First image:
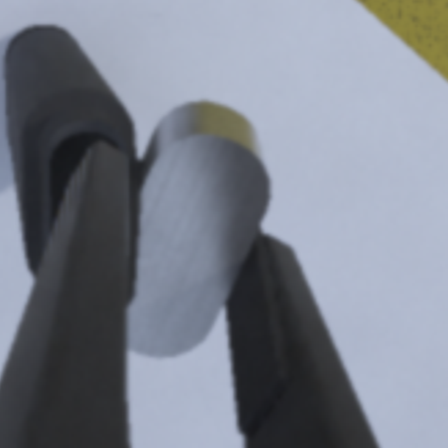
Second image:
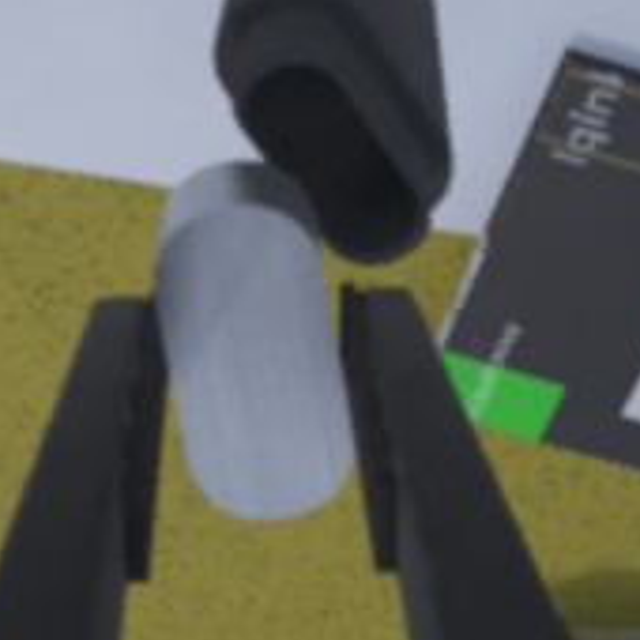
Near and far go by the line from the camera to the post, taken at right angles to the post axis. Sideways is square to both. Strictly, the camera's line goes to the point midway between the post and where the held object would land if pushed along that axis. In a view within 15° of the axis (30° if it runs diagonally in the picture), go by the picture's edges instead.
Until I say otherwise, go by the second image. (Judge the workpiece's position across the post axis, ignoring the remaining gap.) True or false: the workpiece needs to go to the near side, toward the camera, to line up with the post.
True

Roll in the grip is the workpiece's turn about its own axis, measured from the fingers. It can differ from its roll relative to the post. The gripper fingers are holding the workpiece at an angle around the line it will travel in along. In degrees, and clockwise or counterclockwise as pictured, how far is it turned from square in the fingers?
8.4 degrees, counterclockwise

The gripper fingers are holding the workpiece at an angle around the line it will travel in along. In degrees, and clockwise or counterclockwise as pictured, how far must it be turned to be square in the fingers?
8.4 degrees, clockwise

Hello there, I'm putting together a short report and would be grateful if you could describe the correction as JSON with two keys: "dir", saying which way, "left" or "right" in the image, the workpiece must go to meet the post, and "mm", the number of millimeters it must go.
{"dir": "right", "mm": 7.7}

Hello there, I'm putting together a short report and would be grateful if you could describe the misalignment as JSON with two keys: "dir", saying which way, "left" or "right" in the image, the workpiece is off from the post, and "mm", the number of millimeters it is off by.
{"dir": "left", "mm": 7.7}

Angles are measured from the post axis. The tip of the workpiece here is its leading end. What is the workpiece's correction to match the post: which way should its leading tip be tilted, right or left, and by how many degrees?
Right, 4.0 degrees

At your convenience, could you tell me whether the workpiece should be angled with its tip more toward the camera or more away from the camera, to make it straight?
Toward

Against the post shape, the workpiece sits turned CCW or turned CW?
CW

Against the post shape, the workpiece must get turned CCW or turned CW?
CCW

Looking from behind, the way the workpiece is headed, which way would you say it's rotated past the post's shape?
Clockwise.
